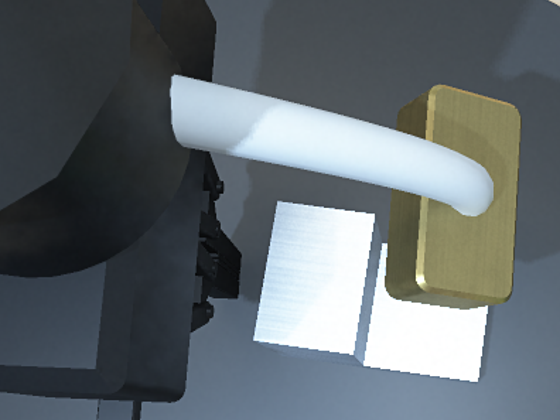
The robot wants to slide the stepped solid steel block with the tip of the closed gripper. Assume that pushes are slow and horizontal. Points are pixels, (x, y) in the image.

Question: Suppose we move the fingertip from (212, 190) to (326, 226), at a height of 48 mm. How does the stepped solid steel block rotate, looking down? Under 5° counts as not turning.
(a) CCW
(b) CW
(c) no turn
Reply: b
